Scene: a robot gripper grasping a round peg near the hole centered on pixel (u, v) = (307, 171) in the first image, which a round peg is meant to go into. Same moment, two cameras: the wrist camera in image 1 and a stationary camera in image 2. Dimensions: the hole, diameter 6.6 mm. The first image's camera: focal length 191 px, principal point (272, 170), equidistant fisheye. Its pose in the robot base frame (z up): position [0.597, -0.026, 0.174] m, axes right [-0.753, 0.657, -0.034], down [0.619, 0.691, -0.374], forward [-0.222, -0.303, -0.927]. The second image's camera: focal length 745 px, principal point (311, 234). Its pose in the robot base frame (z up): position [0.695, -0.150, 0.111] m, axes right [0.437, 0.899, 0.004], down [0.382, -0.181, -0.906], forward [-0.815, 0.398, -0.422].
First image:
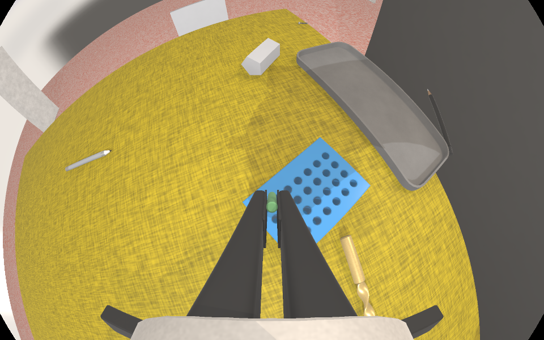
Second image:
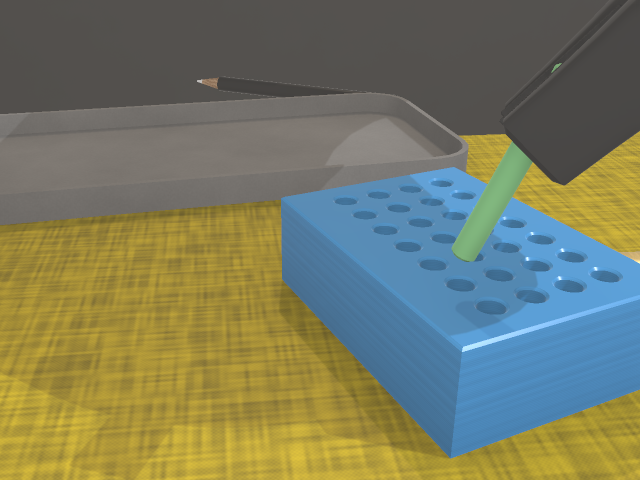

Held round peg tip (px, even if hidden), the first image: (272, 195)
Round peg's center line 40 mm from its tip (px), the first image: (272, 205)
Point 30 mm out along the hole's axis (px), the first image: (313, 155)
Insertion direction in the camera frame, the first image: [0.03, 0.37, 0.93]
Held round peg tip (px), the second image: (461, 256)
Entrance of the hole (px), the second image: (385, 228)
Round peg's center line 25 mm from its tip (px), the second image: (517, 159)
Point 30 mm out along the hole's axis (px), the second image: (391, 120)
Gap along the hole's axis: 8.8 mm
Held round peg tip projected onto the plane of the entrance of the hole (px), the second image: (458, 290)
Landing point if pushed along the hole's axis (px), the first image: (272, 198)
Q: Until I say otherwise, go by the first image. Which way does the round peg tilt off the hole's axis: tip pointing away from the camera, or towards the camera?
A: Away
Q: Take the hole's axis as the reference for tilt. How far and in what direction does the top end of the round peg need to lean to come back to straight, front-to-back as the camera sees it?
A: 21° away from the camera
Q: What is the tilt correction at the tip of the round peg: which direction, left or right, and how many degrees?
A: Right, 6°
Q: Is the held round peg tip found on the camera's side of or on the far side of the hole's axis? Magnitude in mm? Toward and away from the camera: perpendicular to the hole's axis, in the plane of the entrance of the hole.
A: Camera's side, 27.5 mm
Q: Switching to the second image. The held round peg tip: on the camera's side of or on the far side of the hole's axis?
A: Camera's side
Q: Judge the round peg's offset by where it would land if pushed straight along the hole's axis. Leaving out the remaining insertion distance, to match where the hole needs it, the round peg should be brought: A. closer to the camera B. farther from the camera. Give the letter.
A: B
